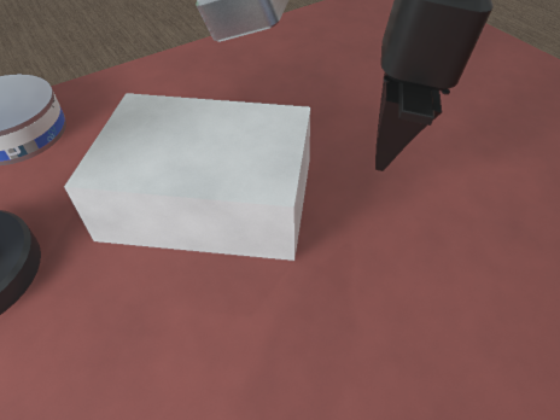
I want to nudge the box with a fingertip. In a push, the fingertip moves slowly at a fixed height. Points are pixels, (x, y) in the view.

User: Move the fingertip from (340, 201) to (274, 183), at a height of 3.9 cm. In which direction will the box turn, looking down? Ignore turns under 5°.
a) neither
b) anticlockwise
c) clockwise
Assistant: a
